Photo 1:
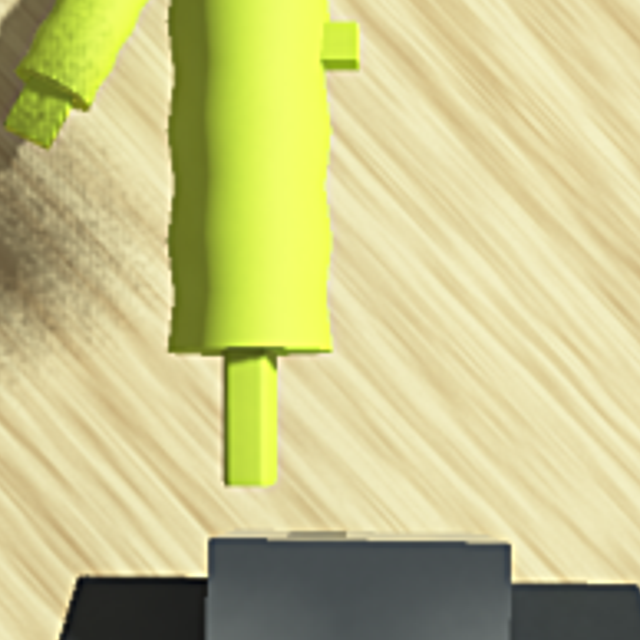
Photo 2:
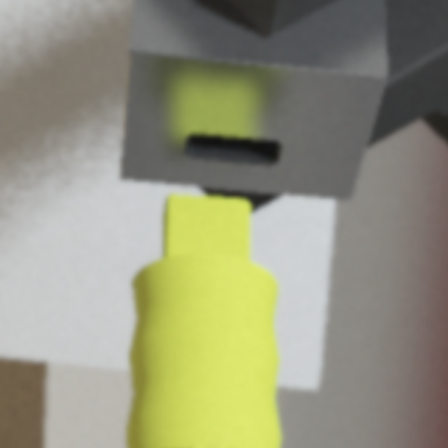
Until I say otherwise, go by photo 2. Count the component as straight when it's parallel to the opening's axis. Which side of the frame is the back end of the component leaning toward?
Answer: Right
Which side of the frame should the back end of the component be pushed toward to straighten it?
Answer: Left
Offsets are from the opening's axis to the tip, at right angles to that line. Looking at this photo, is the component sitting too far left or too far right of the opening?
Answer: It's sitting too far left.
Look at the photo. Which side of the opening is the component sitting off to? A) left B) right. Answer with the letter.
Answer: A
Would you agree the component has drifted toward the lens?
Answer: No
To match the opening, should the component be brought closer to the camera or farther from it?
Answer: Closer
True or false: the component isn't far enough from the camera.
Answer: False
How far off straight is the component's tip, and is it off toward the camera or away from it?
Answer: 2°, toward the camera
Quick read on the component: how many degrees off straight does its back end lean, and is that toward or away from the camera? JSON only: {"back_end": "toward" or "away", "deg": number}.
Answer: {"back_end": "away", "deg": 2}
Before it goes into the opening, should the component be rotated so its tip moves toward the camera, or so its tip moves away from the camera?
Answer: It should be rotated so its tip moves away from the camera.
